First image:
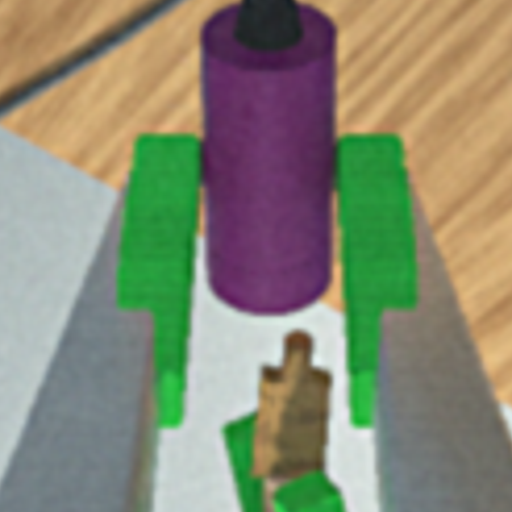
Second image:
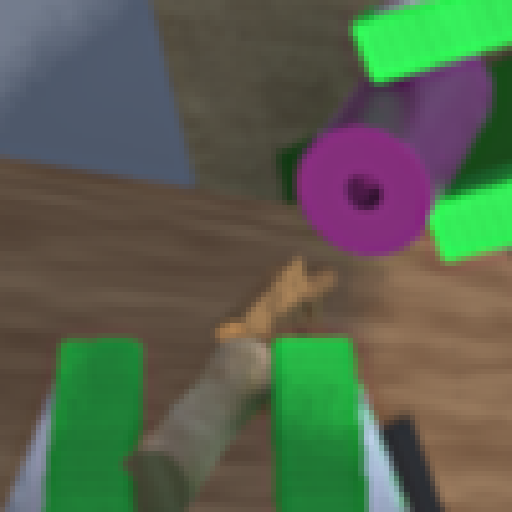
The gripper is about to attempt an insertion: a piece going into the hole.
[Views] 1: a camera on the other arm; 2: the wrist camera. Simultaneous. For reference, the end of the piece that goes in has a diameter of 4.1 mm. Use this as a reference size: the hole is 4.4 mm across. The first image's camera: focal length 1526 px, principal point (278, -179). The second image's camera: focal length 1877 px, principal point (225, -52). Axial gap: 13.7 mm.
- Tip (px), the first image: (298, 339)
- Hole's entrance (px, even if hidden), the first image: (269, 273)
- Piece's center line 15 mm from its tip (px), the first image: (292, 423)
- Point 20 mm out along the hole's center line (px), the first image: (269, 392)
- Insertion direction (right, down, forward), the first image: [0.00, -0.91, -0.41]
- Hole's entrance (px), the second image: (363, 193)
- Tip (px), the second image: (319, 279)
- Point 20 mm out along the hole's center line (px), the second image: (315, 265)
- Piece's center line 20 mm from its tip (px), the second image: (259, 355)
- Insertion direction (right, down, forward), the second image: [0.32, -0.27, 0.91]
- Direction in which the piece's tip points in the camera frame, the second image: [0.35, -0.23, 0.91]
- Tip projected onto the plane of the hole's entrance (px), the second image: (352, 228)
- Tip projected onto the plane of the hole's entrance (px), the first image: (299, 258)

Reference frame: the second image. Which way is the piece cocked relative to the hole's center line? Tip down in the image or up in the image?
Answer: Down

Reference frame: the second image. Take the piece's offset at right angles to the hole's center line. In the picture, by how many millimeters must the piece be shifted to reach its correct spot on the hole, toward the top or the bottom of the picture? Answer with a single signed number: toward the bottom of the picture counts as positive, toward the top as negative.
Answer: -5 mm

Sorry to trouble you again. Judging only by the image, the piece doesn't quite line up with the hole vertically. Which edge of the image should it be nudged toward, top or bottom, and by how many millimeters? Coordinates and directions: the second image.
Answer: Top, 5 mm

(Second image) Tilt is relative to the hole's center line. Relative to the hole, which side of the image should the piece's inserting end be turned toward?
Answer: Left

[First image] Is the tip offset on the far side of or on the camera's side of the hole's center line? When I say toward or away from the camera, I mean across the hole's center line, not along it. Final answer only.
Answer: Far side

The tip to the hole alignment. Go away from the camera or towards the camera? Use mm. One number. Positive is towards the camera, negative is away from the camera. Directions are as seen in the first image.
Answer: 3
